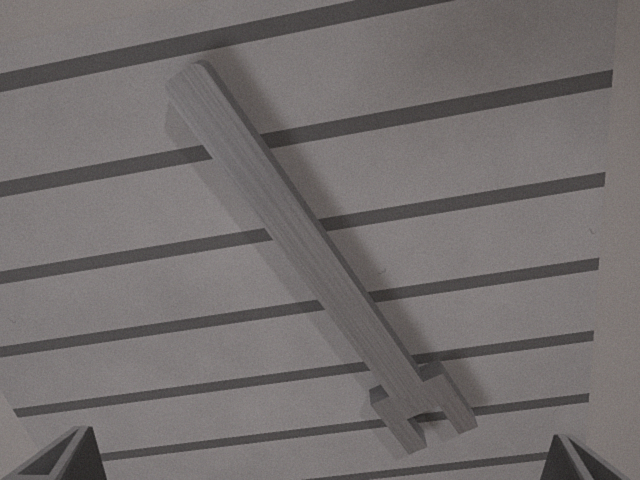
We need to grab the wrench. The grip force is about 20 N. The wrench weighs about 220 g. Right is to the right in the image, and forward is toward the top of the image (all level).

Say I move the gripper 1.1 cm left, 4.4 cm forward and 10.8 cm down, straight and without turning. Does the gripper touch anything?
Yes.

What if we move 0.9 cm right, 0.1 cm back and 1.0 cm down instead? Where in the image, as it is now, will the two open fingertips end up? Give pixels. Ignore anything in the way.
[156, 422] and [567, 430]

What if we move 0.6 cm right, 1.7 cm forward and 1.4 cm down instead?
[138, 351] and [564, 358]
